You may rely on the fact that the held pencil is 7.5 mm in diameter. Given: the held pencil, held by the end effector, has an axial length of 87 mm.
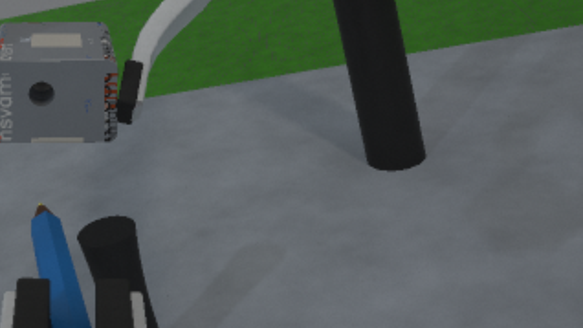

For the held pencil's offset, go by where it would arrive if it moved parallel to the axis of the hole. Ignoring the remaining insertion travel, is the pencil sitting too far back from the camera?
Yes.
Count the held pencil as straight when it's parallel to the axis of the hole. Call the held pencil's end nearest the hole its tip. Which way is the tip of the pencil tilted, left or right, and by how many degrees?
Left, 4.8 degrees
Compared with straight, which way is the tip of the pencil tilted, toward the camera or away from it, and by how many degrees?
Away from the camera, 7.8°
